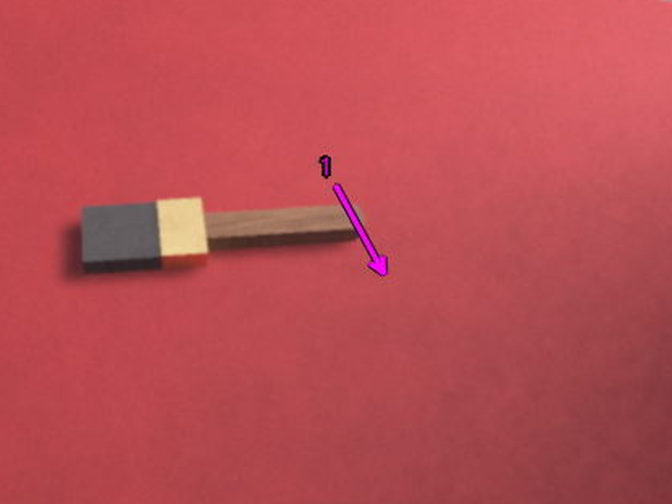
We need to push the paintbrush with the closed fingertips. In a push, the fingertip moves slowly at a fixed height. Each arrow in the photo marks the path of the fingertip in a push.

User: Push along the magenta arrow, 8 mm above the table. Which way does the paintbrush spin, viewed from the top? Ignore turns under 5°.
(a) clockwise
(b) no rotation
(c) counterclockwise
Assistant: a
